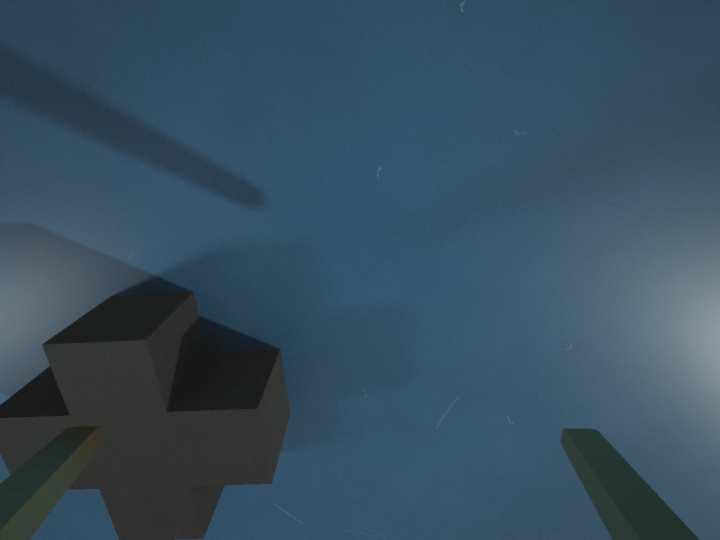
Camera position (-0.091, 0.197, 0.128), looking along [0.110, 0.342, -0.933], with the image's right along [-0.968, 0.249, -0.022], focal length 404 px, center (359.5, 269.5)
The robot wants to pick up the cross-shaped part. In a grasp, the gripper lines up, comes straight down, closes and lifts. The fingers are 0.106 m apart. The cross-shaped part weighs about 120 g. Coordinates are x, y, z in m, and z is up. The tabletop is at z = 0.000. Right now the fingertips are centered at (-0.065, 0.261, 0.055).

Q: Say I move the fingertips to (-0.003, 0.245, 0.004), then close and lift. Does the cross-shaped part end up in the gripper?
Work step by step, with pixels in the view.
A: Open fingertips: (10, 324) and (310, 323)
Their height above the table: 0.004 m
Way in: clear.
The fingers overlap it by 0.028 m from their tips.
Width at the pads: 0.029 m
Once gripped, the pads press on it head-on.
Weight: about 120 g
Center of mass: (156, 415), 0.030 m horizontally from the middle of where it's gripped
The pads can hold that.
Answer: Yes.

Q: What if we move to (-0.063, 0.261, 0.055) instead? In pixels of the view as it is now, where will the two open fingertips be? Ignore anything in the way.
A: (93, 434) and (551, 436)

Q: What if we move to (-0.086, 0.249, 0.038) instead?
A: (193, 336) and (614, 335)
